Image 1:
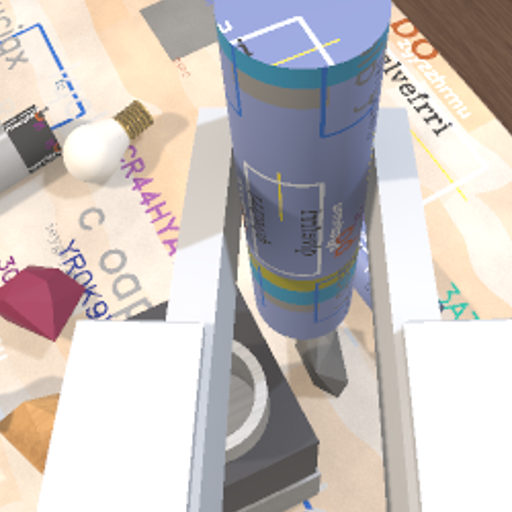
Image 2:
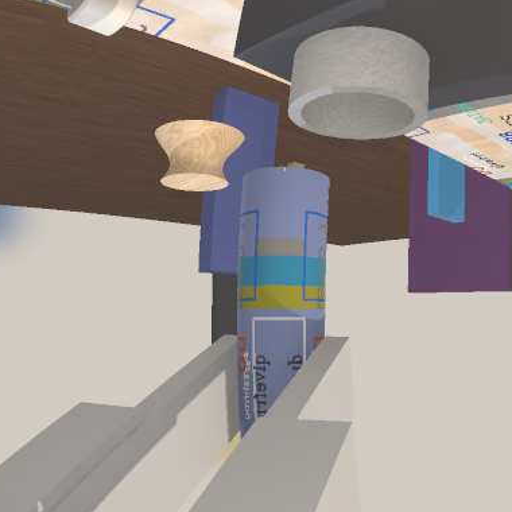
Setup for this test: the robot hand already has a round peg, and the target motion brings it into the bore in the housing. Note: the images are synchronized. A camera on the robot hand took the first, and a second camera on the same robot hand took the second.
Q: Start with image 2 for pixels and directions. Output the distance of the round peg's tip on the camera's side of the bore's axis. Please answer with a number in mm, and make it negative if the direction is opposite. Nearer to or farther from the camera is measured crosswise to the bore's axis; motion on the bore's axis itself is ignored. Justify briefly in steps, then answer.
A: Image 2: leading end at (286, 179), bore at (357, 115)
Image 1: leading end at (303, 294), bore at (203, 392)
Let g be the gap along the axis, d the offset away from image 2's camera, and s the offset to the right in image 2
s ≈ -15.6 mm
In image 2 it looks 16.9 mm out along the axis: 0.92 g + 0.38 d + 0.03 s = 16.9
In image 1 it looks 30.7 mm across the axis (right is positive): 0.69 d - 0.72 s = 30.7
Solving: g = 7.2 mm, d = 28.2 mm
Final answer: -28.2
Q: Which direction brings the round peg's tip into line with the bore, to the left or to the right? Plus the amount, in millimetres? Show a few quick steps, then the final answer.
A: Leading end at (286, 179), bore at (357, 115)
Gap along the axis ≈ 7.1 mm
Pushed straight in, it lands at (288, 153)
Its miss has a component of 65.3 px to the left
Scale that way ≈ 4.19 px/mm
Offset = 65.3 / 4.19 = 15.6 mm
Final answer: Right, 15.6 mm
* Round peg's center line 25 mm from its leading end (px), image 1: (303, 247)
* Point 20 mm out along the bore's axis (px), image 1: (192, 367)
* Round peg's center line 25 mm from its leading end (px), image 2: (281, 274)
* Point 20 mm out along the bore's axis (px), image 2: (352, 206)
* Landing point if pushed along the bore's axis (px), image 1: (303, 305)
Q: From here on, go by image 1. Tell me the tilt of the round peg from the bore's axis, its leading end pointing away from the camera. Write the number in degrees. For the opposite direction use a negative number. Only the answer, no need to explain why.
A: 0
